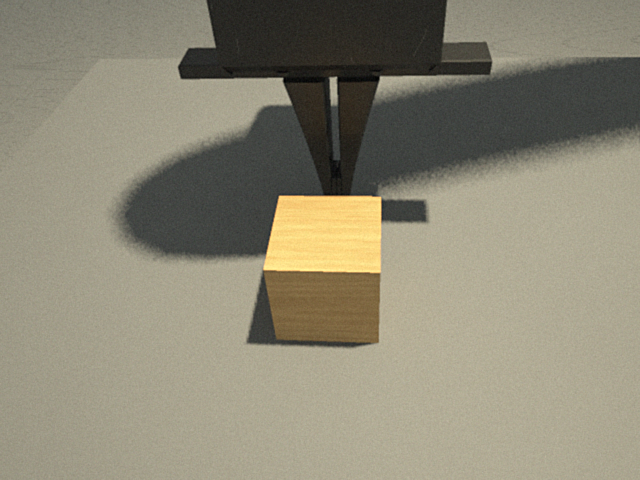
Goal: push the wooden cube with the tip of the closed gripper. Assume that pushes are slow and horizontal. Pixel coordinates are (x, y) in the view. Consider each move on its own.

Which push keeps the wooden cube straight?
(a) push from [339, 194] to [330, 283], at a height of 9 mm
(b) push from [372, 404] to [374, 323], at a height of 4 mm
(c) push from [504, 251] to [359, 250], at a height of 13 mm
(a)
